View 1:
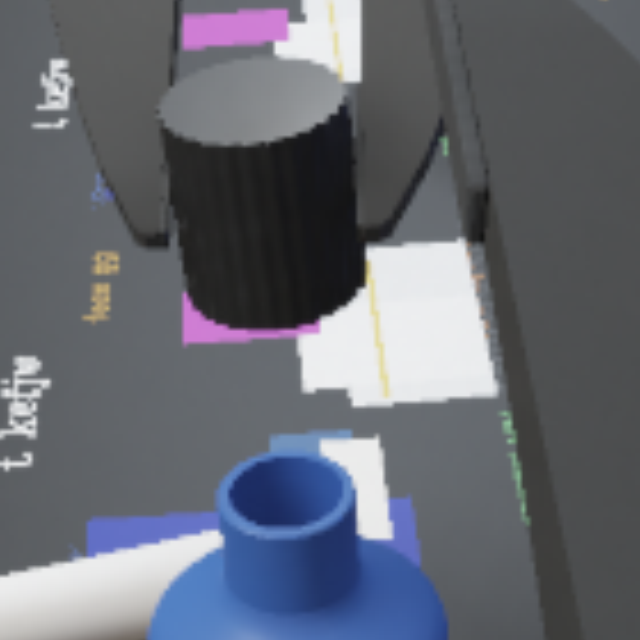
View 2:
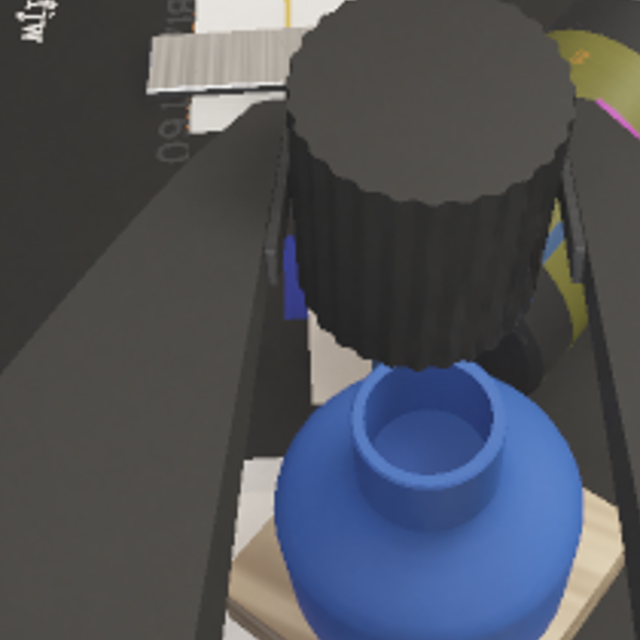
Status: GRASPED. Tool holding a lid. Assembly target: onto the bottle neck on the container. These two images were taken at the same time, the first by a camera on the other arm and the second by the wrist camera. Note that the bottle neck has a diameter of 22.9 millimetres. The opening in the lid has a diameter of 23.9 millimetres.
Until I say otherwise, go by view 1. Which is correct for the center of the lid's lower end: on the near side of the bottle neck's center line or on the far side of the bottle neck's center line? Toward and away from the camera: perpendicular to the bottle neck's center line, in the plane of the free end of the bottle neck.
far side
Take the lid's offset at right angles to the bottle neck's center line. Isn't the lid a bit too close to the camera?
No
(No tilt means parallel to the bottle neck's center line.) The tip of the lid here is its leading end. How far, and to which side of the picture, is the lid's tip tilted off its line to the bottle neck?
3° to the right
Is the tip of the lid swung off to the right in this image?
Yes.
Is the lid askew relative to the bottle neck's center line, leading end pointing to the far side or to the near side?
near side
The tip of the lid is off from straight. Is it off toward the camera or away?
toward
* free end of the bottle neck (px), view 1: (286, 491)
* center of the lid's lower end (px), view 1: (277, 281)
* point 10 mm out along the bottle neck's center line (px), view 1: (282, 444)
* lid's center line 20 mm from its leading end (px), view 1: (261, 168)
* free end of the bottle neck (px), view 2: (428, 416)
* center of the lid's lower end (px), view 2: (417, 264)
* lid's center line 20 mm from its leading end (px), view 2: (425, 159)
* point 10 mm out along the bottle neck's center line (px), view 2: (427, 384)
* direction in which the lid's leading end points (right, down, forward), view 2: [-0.05, 0.64, 0.77]
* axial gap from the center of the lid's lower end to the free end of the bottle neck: 41.3 mm
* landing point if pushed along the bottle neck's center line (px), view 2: (420, 422)
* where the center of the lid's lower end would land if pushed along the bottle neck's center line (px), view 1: (293, 487)
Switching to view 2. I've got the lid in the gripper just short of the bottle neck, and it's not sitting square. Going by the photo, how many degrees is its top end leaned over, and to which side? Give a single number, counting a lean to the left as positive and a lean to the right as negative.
-3°
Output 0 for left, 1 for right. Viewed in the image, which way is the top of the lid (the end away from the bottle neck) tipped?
1
